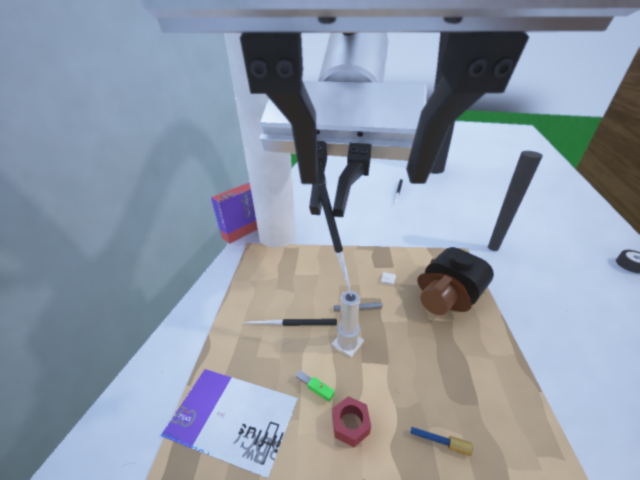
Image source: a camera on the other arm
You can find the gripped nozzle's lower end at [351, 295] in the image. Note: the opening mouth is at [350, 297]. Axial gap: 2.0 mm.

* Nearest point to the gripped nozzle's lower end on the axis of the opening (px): [350, 295]
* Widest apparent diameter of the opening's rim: 11 px
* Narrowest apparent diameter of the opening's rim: 8 px
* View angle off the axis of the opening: 43°
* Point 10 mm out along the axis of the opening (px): [350, 288]
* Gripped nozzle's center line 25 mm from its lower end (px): [343, 267]
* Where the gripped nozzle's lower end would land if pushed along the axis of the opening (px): [351, 297]
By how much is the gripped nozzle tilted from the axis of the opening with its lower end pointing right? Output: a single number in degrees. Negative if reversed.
17
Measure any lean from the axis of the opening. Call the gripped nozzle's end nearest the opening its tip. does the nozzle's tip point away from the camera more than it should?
no
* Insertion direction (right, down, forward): [0.01, 0.80, 0.60]
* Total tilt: 25°
